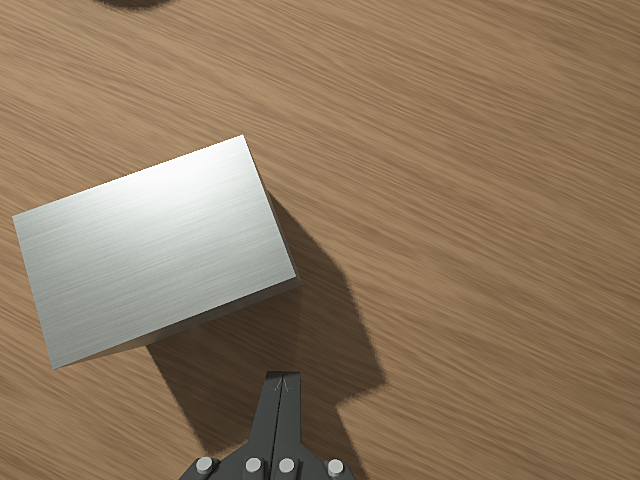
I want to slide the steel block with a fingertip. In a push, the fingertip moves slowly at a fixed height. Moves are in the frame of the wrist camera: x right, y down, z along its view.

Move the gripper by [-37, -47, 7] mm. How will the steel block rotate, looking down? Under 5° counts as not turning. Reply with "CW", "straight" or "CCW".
straight
